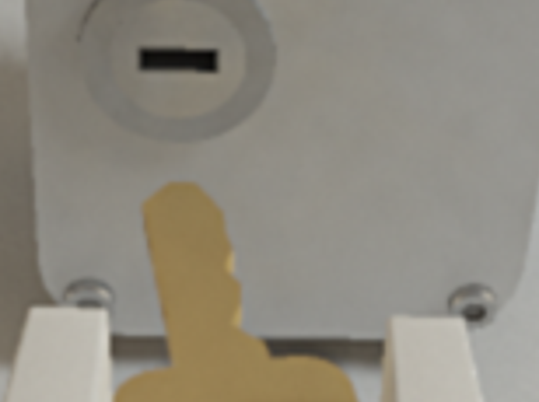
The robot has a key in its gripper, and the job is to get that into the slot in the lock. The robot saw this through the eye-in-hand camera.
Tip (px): x=180, y=192
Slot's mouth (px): x=178, y=59
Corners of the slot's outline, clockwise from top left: x=137, y=46, x=218, y=48, x=217, y=72, x=137, y=70
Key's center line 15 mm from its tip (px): x=203, y=286
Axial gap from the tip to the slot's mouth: 22 mm
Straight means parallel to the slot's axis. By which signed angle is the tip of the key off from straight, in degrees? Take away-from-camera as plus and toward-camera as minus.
+2°
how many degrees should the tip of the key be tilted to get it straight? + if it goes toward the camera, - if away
+2°
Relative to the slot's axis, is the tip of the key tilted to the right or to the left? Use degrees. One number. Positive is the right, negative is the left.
-7
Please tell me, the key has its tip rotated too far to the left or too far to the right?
Too far to the left.
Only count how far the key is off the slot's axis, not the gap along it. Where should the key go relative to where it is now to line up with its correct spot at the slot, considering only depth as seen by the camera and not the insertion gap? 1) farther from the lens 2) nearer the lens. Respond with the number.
2
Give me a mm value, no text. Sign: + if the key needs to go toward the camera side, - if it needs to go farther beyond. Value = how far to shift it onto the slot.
1
